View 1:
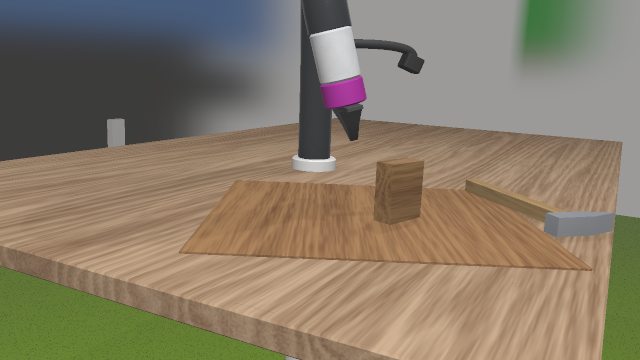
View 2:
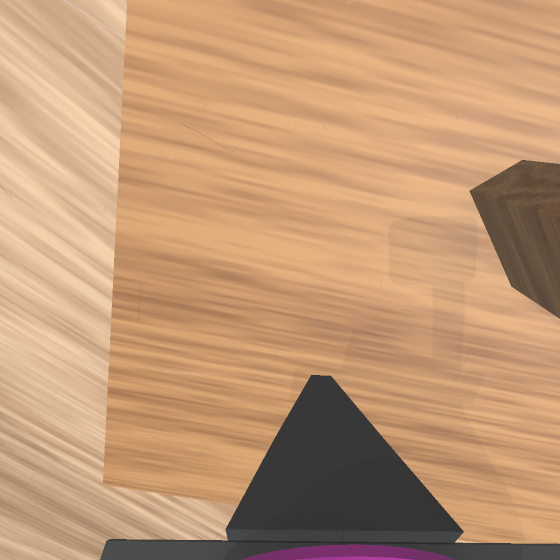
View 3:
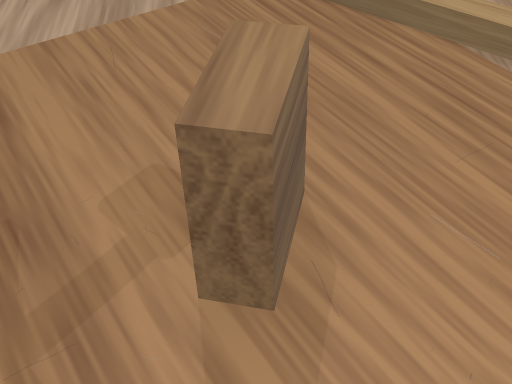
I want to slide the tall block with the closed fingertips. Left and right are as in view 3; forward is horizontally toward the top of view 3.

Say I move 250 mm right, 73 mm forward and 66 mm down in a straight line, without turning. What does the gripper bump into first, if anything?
Nothing
